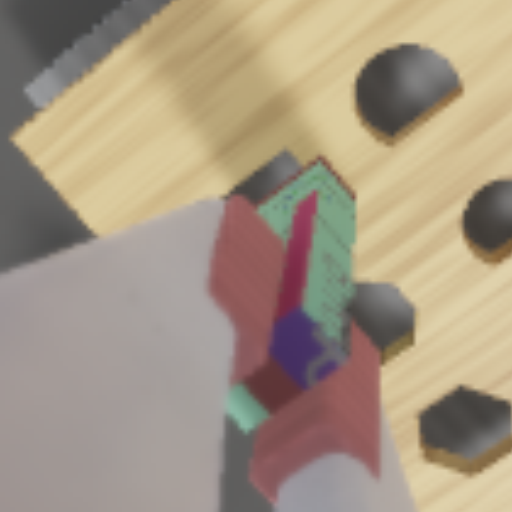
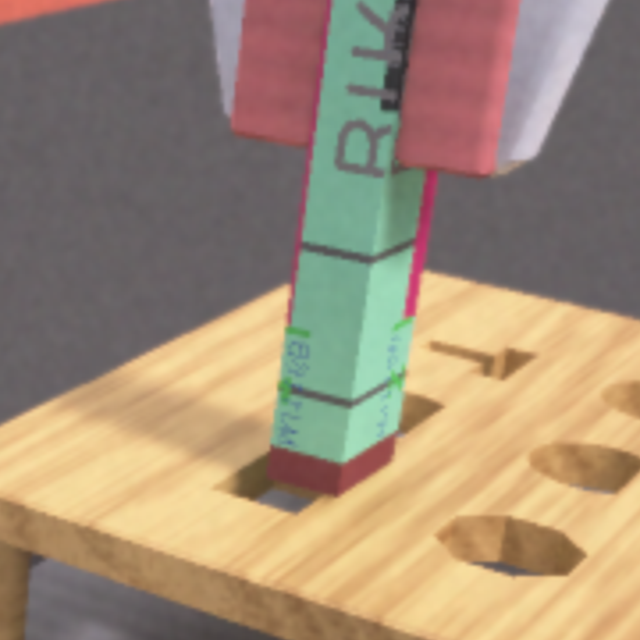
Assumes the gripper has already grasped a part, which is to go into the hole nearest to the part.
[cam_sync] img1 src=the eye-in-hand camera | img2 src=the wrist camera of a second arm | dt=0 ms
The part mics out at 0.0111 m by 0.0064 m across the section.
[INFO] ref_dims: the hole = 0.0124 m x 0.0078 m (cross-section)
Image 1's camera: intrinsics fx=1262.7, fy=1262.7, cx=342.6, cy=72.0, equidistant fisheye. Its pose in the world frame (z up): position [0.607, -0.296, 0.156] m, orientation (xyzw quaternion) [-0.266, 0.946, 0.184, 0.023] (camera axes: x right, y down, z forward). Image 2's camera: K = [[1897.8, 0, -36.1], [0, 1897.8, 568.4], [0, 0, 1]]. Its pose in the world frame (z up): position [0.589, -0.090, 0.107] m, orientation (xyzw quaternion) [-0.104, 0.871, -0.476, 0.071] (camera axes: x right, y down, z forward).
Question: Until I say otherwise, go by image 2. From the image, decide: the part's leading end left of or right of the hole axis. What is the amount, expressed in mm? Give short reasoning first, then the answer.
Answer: Tip at (330, 469), hole at (287, 478)
Gap along the axis ≈ 0.4 mm
Pushed straight in, it lands at (329, 473)
Its miss has a component of 41.5 px right
Scale that way ≈ 12.25 px/mm
Offset = 41.5 / 12.25 = 3.4 mm
=> right, 3.4 mm
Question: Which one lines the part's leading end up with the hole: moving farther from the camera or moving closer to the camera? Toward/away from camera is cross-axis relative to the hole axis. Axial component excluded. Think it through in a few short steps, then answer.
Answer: Image 2: tip at (330, 469), hole at (287, 478)
Image 1: tip at (301, 203), hole at (266, 204)
Let g be the gap along the axis, d the offset away from image 2's camera, and s the offset to the right in image 2
s ≈ 3.4 mm
In image 2 it looks 1.2 mm out along the axis: 0.92 g + 0.38 d = 1.2
In image 1 it looks -1.1 mm out along the axis: 0.37 g - 0.9 d + 0.22 s = -1.1
Solving: g = 0.4 mm, d = 2.2 mm
=> closer
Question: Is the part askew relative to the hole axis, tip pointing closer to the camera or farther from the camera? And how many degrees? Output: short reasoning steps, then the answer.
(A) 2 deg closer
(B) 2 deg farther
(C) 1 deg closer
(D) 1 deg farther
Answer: If it were straight, the part would be seen about 68° from end-on
It's seen about 70° from end-on
Its rear end leans 70 - 68 = 2° farther from the camera, so its tip points closer to the camera
=> A
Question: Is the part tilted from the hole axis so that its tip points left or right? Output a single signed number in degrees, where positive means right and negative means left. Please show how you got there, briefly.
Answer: Tip at (330, 469)
30 mm back along its center line: (382, 104)
If it were straight, that would be at (385, 107)
The difference has a component of 2.8 px left
At about 13.31 px/mm, that's 2.8 / 13.31 = 0.2 mm
Its rear end leans asin(0.2 / 30) = 0° that way
=> 0
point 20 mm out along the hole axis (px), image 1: (247, 276)
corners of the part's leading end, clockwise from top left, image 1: (246, 211), (321, 153), (356, 195), (281, 252)
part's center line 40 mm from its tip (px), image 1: (274, 356)
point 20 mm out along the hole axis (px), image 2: (320, 242)
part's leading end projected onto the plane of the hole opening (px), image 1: (301, 202)
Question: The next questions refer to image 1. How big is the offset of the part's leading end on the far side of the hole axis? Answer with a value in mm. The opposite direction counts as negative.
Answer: -1.2
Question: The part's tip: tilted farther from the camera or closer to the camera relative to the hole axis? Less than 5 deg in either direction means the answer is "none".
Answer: none
